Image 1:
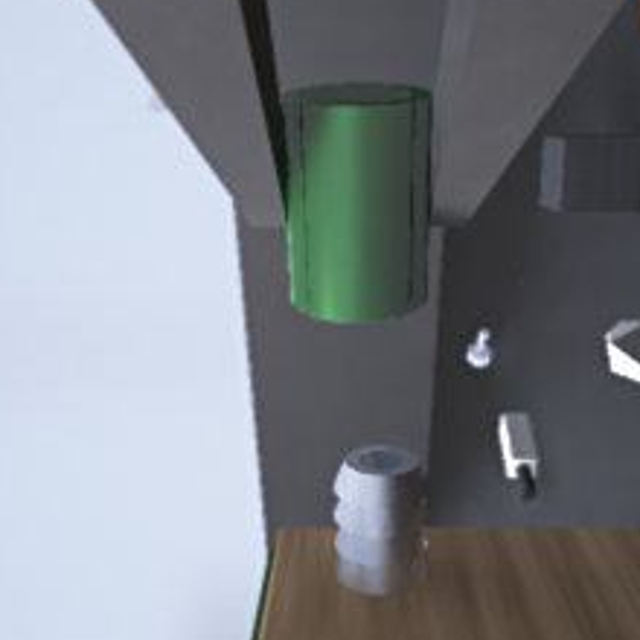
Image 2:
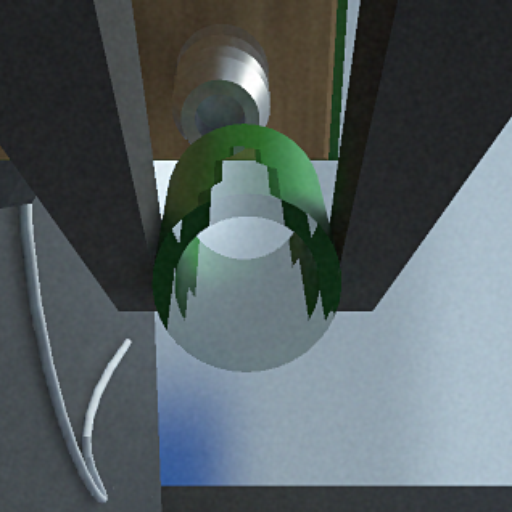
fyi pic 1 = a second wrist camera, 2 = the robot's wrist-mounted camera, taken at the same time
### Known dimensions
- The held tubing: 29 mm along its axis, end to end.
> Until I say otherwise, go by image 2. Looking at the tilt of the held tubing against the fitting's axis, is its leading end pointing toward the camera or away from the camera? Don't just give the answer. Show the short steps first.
If it were straight, the held tubing would be seen about 26° from end-on
It's seen about 17° from end-on
Its back end leans 26 - 17 = 9° toward the camera, so its leading end points away from the camera
So: Away
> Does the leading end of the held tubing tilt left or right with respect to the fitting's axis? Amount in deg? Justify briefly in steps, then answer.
Leading end at (244, 202)
20 mm back along its center line: (246, 258)
If it were straight, that would be at (243, 283)
The difference has a component of 1.3 px right
At about 8.91 px/mm, that's 1.3 / 8.91 = 0.1 mm
Its back end leans asin(0.1 / 20) = 0° that way
So: 0°
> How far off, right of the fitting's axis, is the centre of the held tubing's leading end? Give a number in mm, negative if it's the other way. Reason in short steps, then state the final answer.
Leading end at (244, 202), fitting at (220, 119)
Gap along the axis ≈ 25.5 mm
Pushed straight on, it lands at (244, 123)
Its miss has a component of 24.1 px right
Scale that way ≈ 6.84 px/mm
Offset = 24.1 / 6.84 = 3.5 mm
So: 3.5
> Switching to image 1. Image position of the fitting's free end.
(381, 460)
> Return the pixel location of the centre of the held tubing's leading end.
(359, 297)
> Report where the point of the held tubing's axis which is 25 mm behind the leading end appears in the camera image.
(357, 121)
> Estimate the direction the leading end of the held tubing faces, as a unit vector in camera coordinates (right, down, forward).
[0.01, 0.90, 0.44]
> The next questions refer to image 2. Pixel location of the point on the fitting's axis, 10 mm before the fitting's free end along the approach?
(218, 147)
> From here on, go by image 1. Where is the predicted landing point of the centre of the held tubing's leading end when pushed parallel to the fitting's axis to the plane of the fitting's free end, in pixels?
(359, 458)
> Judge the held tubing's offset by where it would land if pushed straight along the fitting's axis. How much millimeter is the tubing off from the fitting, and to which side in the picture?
3.5 mm to the left
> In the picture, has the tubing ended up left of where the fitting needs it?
Yes
